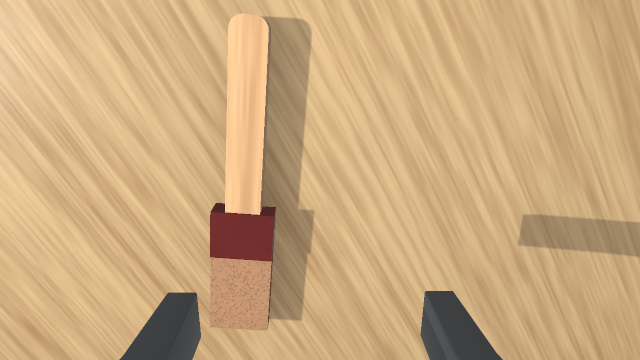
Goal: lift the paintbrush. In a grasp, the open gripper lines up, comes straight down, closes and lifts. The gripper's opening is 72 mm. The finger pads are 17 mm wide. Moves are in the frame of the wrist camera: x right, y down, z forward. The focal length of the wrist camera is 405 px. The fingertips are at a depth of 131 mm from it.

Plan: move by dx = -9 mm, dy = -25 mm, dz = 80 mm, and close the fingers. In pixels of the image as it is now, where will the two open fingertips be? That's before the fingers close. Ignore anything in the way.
(227, 215) and (365, 215)

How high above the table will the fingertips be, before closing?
11 mm

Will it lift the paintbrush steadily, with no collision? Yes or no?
No

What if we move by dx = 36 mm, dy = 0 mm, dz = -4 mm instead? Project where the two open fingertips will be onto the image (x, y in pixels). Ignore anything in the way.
(309, 319) and (538, 318)
